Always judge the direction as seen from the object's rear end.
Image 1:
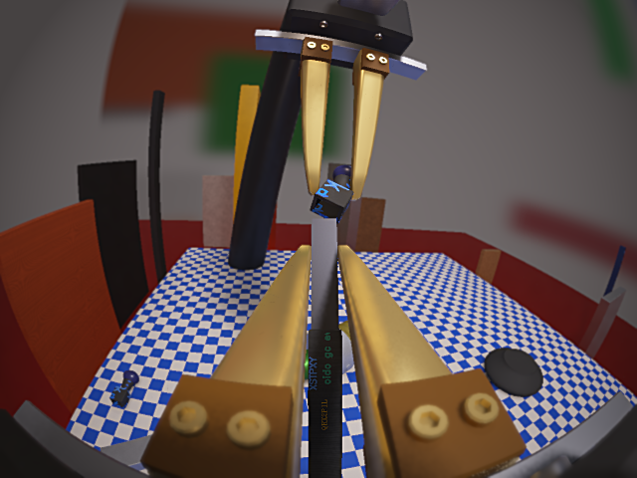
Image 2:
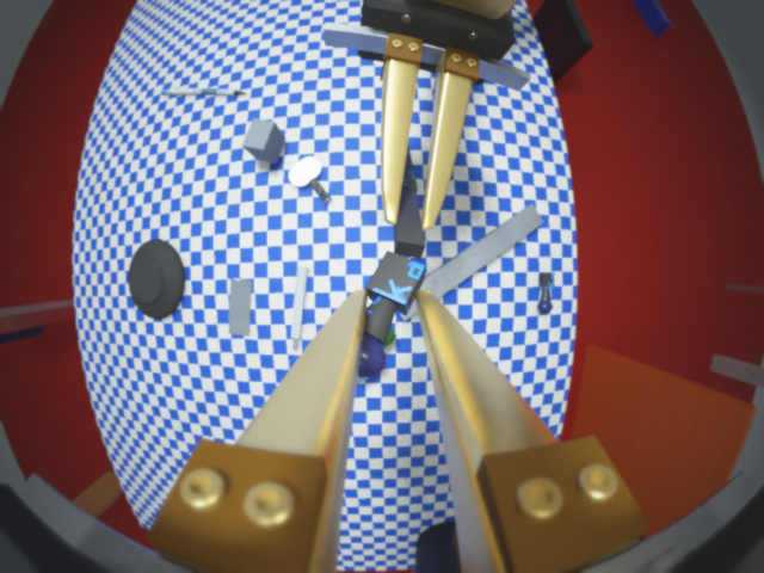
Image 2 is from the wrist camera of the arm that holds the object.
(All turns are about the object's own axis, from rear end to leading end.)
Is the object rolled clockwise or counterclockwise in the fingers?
counterclockwise
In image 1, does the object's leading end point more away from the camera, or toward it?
toward
